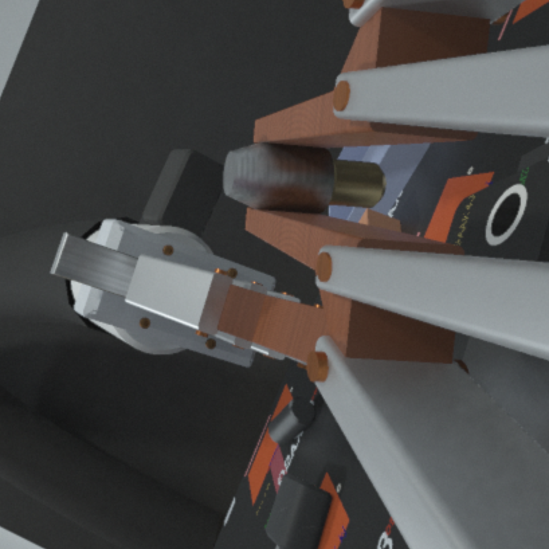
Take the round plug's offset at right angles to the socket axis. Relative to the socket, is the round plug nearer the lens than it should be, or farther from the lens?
Nearer
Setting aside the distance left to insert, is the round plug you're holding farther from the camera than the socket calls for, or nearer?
Nearer
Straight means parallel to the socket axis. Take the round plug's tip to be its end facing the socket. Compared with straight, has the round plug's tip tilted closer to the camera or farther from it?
Farther from the camera.
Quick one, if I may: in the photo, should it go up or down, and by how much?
Up, 4.2 mm
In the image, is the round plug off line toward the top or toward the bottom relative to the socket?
Toward the bottom
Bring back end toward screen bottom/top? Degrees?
Toward screen top, 15.0°
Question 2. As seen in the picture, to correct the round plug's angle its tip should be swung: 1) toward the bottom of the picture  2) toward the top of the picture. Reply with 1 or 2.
1
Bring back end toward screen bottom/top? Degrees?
Toward screen top, 15.0°
